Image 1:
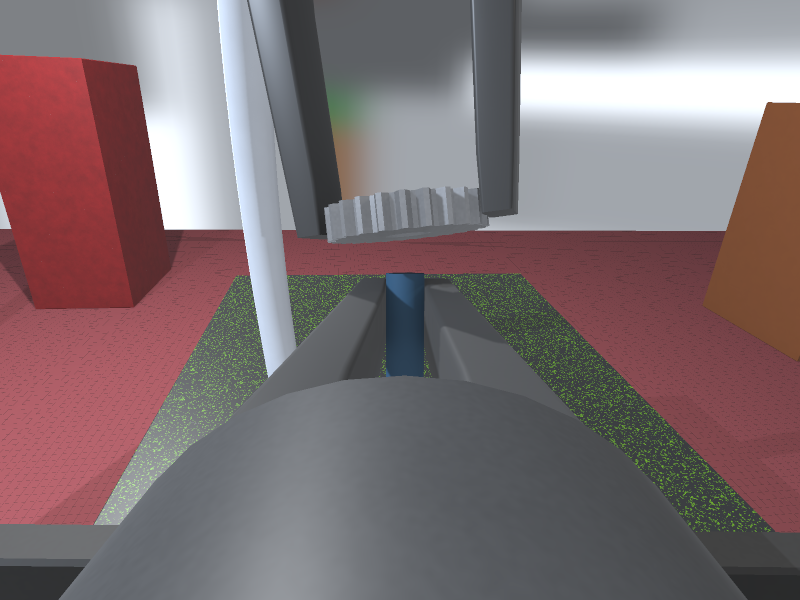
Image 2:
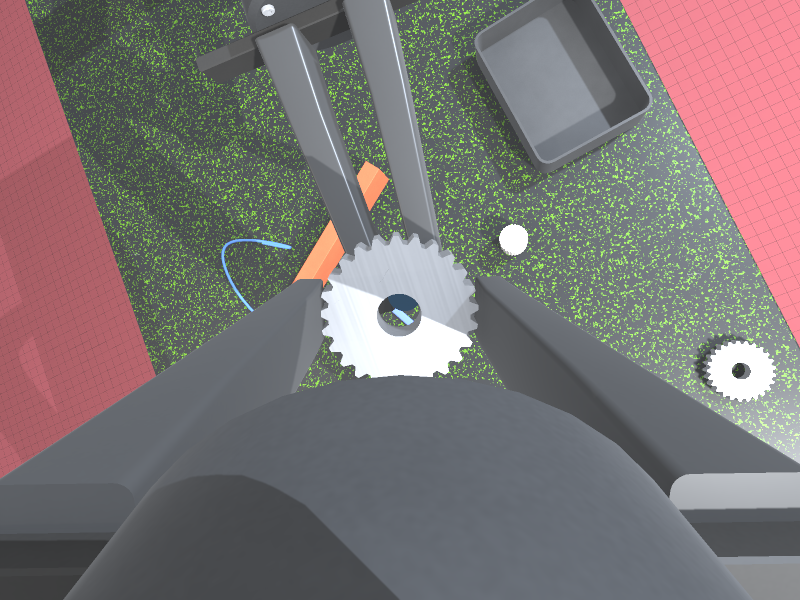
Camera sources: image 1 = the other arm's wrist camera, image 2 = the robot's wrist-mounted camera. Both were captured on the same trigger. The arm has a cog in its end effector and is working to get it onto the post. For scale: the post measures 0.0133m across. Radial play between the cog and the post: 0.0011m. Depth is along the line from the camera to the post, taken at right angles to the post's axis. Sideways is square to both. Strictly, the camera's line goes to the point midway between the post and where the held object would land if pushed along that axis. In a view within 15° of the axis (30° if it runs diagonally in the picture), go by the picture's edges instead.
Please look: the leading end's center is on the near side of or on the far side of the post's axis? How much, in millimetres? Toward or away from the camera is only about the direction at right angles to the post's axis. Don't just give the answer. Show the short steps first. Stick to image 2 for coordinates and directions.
Image 2: leading end at (399, 306), post at (404, 295)
Image 1: leading end at (408, 234), post at (405, 273)
Let g be the gap along the axis, d the offset away from image 2's camera, and s the offset to the right in image 2
s ≈ -0.2 mm
In image 2 it looks 4.7 mm out along the axis: 0.27 g + 0.96 d = 4.7
In image 1 it looks 13.3 mm out along the axis: 1.0 g + 0.03 d + 0.03 s = 13.3
Solving: g = 13.3 mm, d = 1.2 mm
Final answer: far side, 1.2 mm

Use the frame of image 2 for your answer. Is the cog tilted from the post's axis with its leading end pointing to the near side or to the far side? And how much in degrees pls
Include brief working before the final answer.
Leading end at (399, 306)
10 mm back along its center line: (399, 314)
If it were straight, that would be at (396, 314)
The difference has a component of 1.1 px to the near side
At about 2.72 px/mm, that's 1.1 / 2.72 = 0.4 mm
Its back end leans asin(0.4 / 10) = 2° that way, so its leading end points to the far side
Final answer: far side, 2°

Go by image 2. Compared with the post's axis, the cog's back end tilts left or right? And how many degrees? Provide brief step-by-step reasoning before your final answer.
Leading end at (399, 306)
10 mm back along its center line: (399, 314)
If it were straight, that would be at (396, 314)
The difference has a component of 2.9 px right
At about 2.86 px/mm, that's 2.9 / 2.86 = 1.0 mm
Its back end leans asin(1.0 / 10) = 6° that way, so its leading end points left
Final answer: right, 6°
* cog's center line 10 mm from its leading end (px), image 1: (405, 205)
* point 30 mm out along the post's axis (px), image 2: (395, 317)
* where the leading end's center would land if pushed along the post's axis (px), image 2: (402, 297)
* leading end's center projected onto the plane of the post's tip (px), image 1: (407, 273)
